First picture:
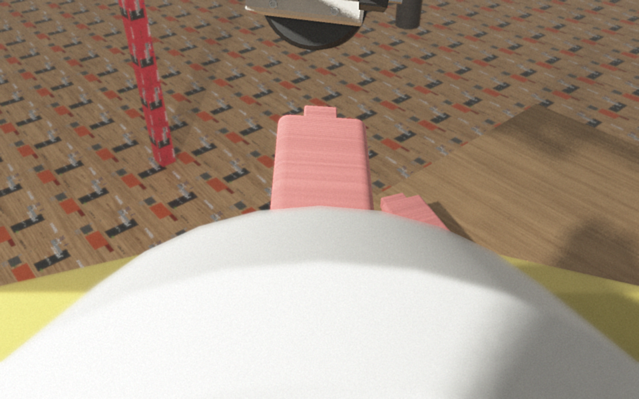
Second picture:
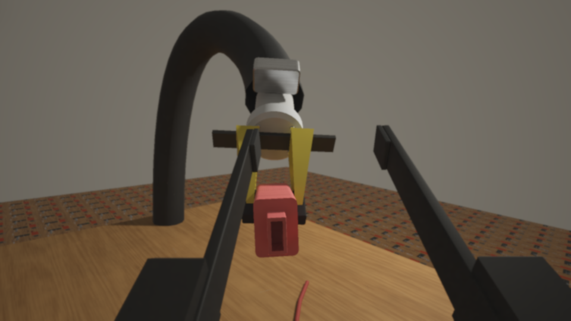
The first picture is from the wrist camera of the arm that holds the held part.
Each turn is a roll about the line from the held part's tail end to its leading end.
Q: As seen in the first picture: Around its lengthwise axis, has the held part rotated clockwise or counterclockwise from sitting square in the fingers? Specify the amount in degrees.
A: clockwise, 5°
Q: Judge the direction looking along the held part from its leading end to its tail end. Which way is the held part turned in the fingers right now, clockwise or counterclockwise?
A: counterclockwise
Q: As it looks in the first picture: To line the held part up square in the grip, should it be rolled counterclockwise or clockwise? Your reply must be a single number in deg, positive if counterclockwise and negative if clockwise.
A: 5
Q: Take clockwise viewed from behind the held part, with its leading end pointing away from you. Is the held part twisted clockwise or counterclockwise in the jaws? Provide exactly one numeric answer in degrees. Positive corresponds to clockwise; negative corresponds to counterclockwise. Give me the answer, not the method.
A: 5
